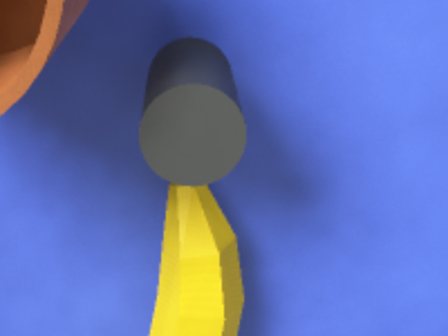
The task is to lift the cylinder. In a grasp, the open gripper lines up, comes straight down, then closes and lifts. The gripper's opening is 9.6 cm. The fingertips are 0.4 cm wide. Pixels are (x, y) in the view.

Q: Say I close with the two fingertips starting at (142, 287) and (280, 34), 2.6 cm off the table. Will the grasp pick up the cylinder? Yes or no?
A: No
